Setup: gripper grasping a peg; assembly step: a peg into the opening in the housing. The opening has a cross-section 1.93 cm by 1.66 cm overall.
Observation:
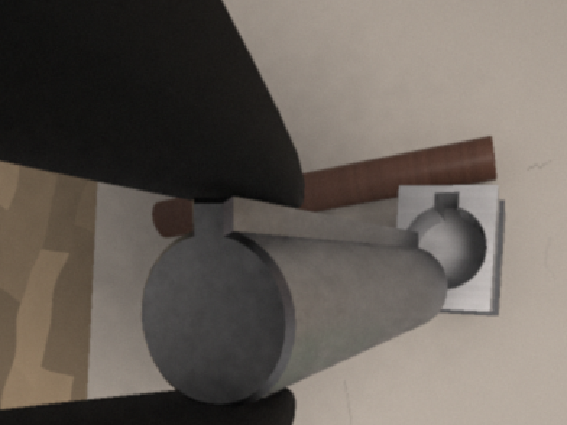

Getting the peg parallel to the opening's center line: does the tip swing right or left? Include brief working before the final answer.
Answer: Tip at (407, 287)
50 mm back along its center line: (296, 305)
If it were straight, that would be at (330, 270)
The difference has a component of 35.3 px left
At about 8.14 px/mm, that's 35.3 / 8.14 = 4.3 mm
Its tail end leans asin(4.3 / 50) = 5° that way, so its tip points right
Answer: left
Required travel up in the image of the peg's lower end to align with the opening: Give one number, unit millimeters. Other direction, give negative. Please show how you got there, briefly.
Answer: Tip at (407, 287), opening at (443, 247)
Gap along the axis ≈ 3.4 mm
Pushed straight in, it lands at (410, 287)
Its miss has a component of 39.4 px down in the image
Scale that way ≈ 4.9 px/mm
Offset = 39.4 / 4.9 = 8.0 mm
Answer: 8.0
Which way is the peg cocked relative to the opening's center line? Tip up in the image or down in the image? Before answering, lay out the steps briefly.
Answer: Tip at (407, 287)
50 mm back along its center line: (296, 305)
If it were straight, that would be at (330, 270)
The difference has a component of 35.2 px down in the image
At about 8.64 px/mm, that's 35.2 / 8.64 = 4.1 mm
Its tail end leans asin(4.1 / 50) = 5° that way, so its tip points up in the image
Answer: up
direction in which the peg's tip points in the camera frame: [0.37, -0.11, 0.92]
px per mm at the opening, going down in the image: 5.0
